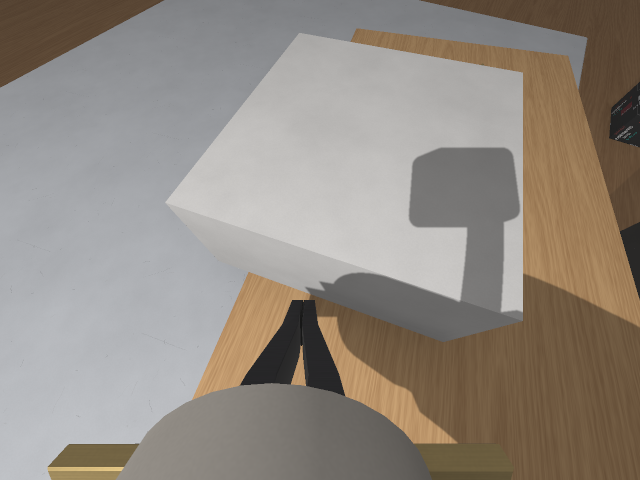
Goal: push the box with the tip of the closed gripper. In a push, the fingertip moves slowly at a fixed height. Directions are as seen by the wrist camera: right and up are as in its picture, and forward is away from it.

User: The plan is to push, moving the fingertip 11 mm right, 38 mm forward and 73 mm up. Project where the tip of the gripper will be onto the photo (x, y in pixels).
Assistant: (323, 192)

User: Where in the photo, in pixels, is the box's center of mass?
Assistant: (363, 171)

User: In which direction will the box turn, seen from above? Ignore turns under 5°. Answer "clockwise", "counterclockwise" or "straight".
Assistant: clockwise

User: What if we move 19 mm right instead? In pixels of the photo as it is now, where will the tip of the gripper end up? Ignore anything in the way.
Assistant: (338, 314)

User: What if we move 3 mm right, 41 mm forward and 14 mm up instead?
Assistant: (311, 277)

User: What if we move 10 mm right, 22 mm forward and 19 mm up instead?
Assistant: (321, 273)

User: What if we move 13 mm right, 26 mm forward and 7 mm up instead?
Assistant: (327, 291)

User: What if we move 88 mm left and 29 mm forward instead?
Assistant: (171, 301)

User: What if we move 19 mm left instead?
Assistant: (268, 314)

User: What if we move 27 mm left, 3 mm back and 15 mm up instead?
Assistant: (252, 287)

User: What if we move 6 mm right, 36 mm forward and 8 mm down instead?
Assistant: (316, 311)
